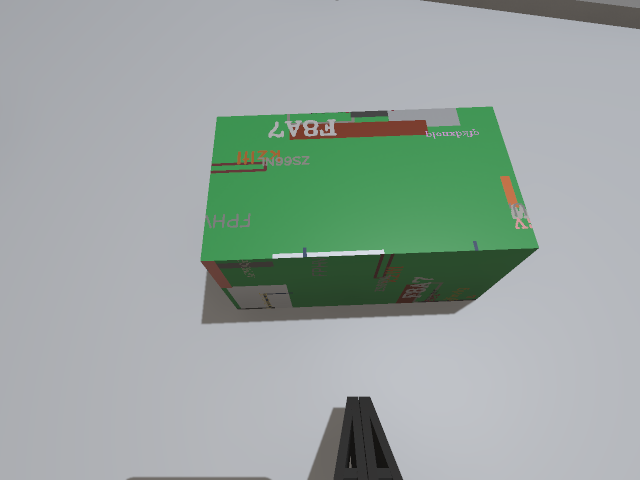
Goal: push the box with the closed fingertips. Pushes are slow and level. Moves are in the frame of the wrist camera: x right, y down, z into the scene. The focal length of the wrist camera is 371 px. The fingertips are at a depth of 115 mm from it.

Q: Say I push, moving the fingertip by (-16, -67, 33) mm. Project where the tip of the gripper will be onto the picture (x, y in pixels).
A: (309, 208)

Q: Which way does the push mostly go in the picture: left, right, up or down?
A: up

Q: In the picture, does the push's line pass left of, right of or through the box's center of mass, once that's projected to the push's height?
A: Left of it

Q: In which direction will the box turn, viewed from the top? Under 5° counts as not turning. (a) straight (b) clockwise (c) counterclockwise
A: b
